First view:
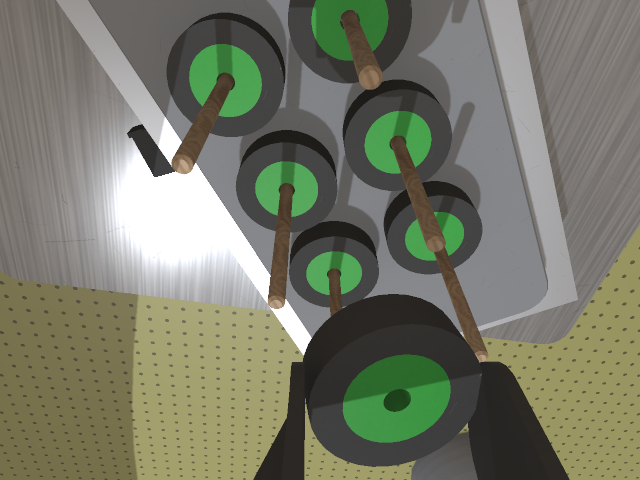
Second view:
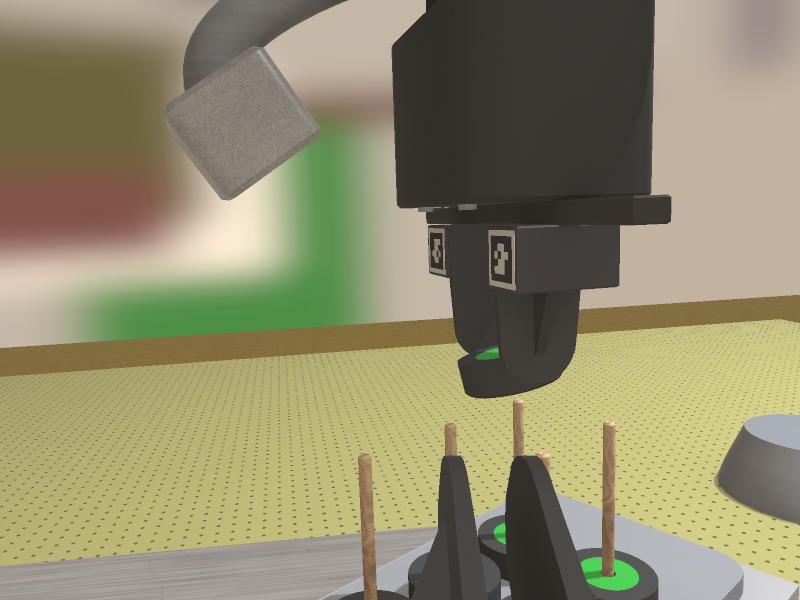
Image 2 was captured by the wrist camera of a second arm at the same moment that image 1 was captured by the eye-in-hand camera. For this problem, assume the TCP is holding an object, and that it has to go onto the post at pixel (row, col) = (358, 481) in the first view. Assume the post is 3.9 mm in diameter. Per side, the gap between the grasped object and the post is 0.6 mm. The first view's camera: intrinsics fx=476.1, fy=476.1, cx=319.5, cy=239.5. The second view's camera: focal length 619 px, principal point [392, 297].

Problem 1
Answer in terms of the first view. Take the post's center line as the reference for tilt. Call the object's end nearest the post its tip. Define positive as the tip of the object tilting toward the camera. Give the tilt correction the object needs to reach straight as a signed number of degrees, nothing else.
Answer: 7

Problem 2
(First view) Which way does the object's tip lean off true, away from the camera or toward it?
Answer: Away

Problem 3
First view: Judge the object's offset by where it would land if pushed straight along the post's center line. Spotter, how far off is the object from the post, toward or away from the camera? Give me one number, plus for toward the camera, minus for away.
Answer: +23.2 mm

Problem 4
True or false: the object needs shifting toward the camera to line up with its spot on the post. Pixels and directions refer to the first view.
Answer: False

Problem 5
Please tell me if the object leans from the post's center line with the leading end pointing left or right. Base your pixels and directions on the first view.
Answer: Left

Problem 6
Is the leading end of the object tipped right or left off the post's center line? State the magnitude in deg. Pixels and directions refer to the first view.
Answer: 11° left
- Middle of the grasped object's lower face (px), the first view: [380, 362]
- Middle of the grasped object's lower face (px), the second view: [513, 383]
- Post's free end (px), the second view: [518, 399]
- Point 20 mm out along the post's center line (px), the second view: [517, 345]
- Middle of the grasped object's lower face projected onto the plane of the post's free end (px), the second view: [514, 428]
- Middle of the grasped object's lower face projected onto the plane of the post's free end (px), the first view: [372, 310]

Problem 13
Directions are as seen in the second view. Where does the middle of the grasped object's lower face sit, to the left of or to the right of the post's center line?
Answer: Left
